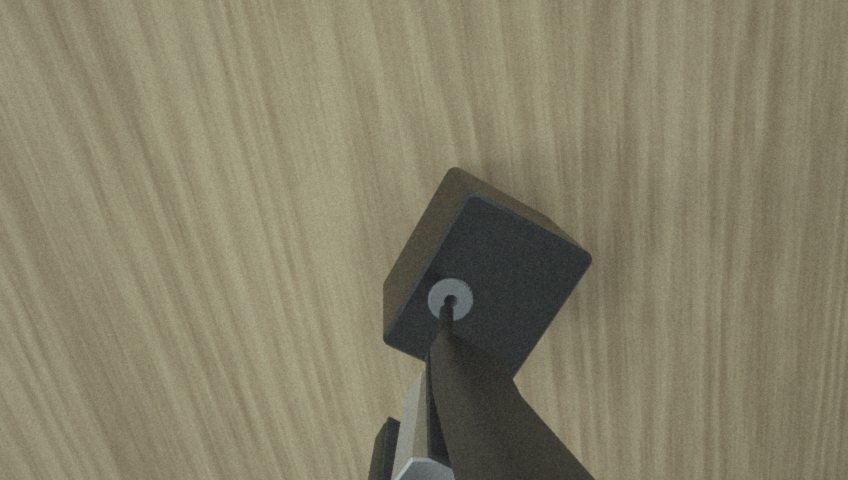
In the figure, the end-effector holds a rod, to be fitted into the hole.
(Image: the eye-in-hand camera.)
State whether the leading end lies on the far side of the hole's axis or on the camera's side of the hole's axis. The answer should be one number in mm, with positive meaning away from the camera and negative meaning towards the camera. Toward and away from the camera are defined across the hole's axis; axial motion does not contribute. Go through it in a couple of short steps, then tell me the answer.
Leading end at (446, 310), hole at (450, 301)
Gap along the axis ≈ 9.6 mm
Pushed straight in, it lands at (443, 297)
Its miss has a component of 5.6 px towards the camera
Scale that way ≈ 2.76 px/mm
Offset = 5.6 / 2.76 = 2.0 mm
Answer: -2.0

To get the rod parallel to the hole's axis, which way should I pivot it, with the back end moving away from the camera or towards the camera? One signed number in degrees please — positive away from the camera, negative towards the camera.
-2

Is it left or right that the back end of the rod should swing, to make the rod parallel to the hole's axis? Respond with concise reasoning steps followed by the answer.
Leading end at (446, 310)
50 mm back along its center line: (438, 427)
If it were straight, that would be at (474, 411)
The difference has a component of 38.5 px left
At about 4.56 px/mm, that's 38.5 / 4.56 = 8.4 mm
Its back end leans asin(8.4 / 50) = 10° that way, so its leading end points right
Answer: right
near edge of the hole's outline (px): (449, 295)
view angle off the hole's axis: 26°
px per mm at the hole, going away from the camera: 2.8
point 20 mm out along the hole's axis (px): (459, 330)
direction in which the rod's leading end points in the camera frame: [0.07, -0.39, 0.92]
